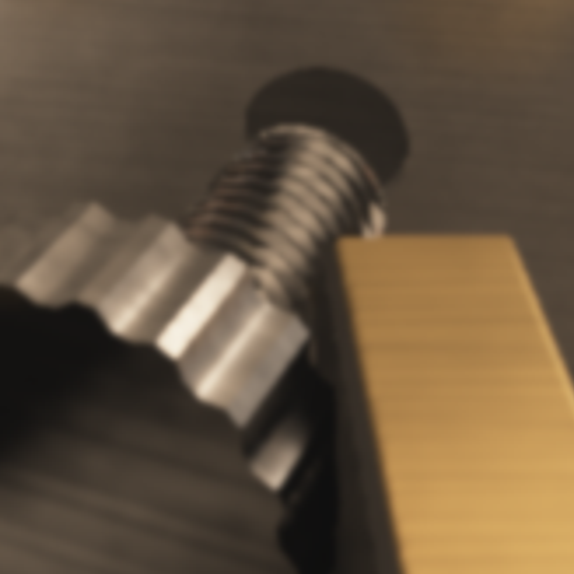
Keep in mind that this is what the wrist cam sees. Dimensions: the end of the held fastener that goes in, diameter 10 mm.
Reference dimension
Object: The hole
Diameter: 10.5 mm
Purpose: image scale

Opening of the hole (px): (324, 143)
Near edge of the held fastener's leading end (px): (324, 129)
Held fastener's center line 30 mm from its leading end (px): (78, 489)
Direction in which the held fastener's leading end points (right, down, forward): [0.46, -0.30, 0.84]
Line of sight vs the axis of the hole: 30.0°
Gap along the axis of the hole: 6.9 mm
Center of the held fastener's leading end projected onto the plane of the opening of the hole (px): (322, 140)

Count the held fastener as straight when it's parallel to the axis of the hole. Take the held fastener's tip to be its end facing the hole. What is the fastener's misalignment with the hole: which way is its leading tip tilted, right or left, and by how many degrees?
Right, 15.1 degrees

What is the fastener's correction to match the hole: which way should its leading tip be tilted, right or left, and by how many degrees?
Left, 15.1 degrees

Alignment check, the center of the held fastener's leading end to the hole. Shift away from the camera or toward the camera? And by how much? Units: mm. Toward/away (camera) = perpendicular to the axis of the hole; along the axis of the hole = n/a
Away, 0.2 mm
